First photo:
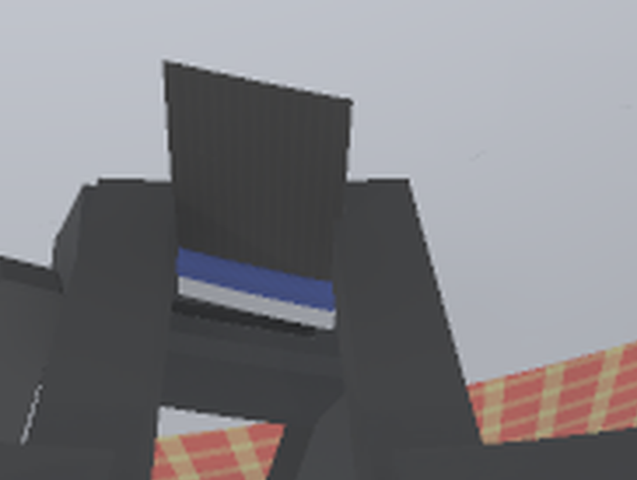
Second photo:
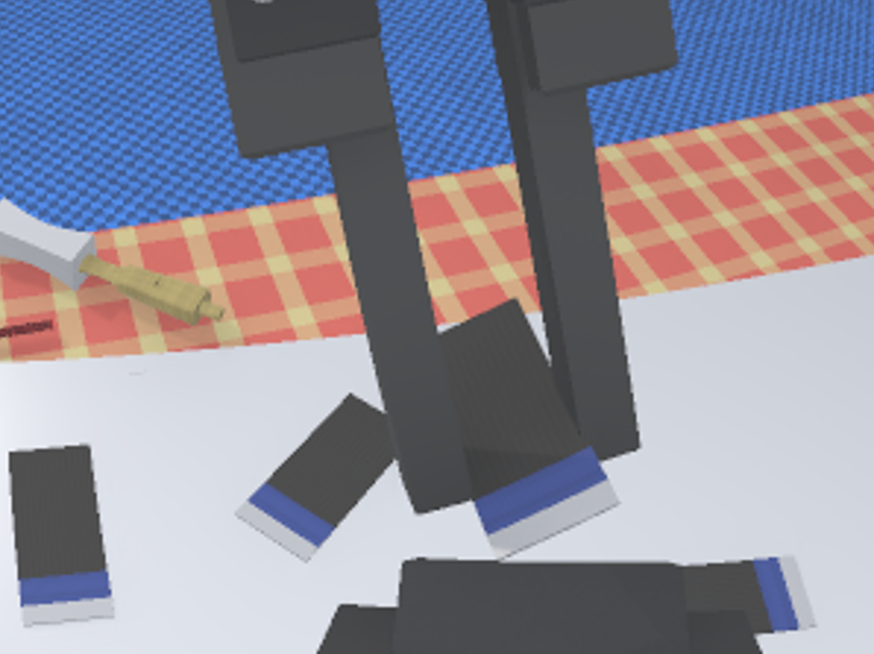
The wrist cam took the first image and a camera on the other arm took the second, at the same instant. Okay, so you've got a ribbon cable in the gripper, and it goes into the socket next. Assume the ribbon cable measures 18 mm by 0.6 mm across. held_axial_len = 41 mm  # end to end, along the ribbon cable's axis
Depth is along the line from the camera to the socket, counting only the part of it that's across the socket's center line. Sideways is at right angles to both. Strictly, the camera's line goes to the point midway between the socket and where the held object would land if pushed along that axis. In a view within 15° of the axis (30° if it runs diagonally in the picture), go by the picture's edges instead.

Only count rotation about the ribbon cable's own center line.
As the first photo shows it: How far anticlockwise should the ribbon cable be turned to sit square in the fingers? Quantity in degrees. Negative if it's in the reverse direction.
+16

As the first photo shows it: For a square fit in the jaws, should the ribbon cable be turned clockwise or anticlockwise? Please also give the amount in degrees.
anticlockwise, 16°
